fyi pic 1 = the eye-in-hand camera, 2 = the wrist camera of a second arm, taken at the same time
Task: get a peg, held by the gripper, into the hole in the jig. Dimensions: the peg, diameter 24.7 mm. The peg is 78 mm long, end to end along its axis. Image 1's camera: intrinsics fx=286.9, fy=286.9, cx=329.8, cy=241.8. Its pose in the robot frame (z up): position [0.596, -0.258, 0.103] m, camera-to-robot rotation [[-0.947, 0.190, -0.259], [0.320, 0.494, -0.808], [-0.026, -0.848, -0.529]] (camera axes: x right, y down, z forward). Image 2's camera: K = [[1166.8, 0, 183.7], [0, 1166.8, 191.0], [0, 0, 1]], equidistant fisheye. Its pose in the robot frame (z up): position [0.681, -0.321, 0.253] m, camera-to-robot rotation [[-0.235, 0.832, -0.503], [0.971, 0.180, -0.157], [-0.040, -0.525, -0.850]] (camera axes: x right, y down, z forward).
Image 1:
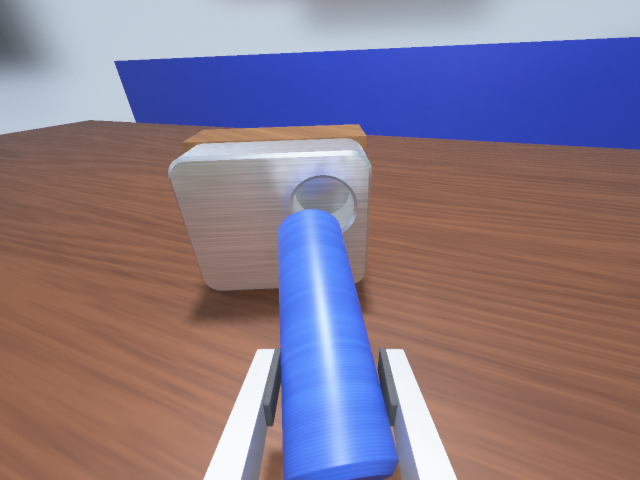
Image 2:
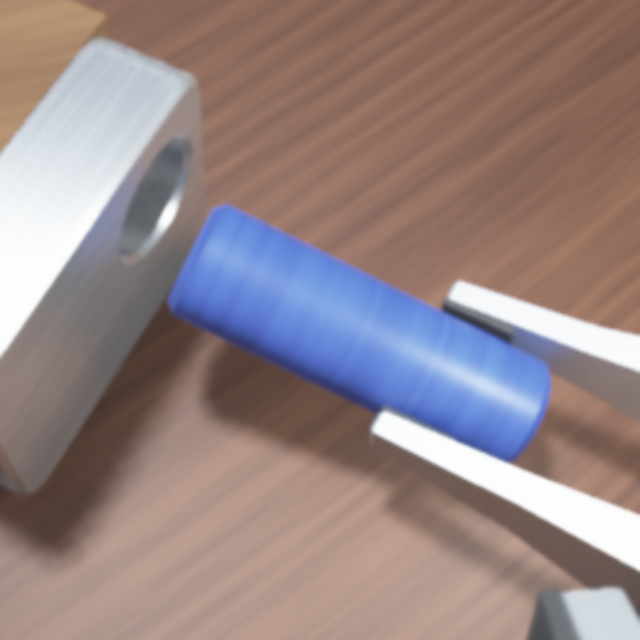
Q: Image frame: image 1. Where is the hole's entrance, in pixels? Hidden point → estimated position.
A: (323, 208)

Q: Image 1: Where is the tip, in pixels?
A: (309, 230)

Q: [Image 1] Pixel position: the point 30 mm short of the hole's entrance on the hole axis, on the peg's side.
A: (325, 247)

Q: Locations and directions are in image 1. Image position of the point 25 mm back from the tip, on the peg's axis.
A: (316, 281)

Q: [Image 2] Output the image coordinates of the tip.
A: (190, 254)

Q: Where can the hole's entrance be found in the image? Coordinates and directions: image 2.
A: (156, 200)

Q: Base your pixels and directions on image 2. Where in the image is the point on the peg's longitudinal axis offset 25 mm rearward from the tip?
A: (301, 309)

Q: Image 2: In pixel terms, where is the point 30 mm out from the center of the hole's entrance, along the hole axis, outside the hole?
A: (288, 262)

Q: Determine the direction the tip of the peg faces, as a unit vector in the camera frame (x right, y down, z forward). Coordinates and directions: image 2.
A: [-0.89, -0.44, 0.04]

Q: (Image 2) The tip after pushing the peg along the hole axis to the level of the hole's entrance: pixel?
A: (143, 232)

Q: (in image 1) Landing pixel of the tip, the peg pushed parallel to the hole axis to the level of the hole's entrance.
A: (309, 217)

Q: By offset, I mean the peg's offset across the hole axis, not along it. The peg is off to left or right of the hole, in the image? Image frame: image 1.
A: Left

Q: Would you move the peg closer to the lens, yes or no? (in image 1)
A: Yes

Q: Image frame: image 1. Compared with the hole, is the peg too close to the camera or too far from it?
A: Too far

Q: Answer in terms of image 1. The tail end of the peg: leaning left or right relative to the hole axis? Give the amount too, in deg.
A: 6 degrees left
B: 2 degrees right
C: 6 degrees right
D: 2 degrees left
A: C

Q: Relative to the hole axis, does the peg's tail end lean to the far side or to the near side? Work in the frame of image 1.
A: far side

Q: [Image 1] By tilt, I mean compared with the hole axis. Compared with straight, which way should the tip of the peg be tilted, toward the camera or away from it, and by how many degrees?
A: Away from the camera, 14°
